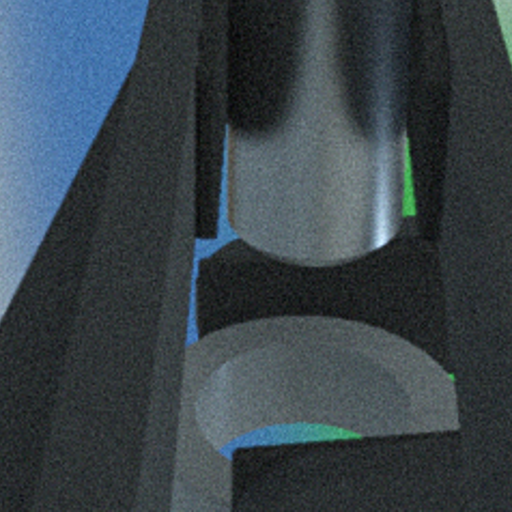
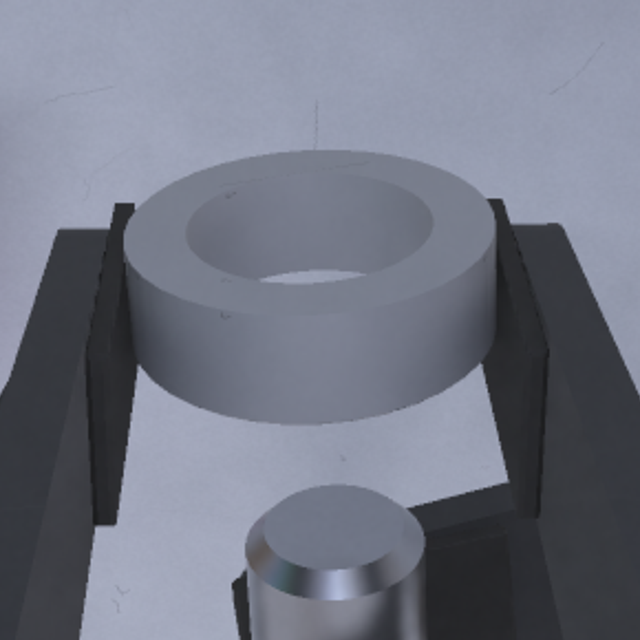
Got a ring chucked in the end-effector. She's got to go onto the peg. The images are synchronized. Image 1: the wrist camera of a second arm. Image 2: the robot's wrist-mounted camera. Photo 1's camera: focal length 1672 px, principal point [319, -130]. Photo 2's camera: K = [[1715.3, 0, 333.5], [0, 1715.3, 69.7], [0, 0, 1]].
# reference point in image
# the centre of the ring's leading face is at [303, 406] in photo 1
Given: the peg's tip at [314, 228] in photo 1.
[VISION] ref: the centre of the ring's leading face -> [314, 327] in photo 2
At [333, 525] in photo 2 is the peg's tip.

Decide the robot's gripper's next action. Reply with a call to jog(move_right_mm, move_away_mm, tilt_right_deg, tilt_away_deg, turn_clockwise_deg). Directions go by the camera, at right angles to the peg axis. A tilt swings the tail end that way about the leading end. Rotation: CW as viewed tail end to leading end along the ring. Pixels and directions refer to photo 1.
jog(0.6, -0.6, 0, 0, 0)
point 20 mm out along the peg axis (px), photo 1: [310, 429]
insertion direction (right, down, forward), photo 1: [0.02, -0.95, -0.32]
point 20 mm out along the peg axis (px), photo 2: [323, 308]
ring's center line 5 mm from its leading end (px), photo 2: [311, 269]
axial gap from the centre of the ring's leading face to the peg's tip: 18.1 mm
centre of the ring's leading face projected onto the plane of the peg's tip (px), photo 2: [324, 522]
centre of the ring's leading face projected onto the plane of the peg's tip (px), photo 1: [307, 224]
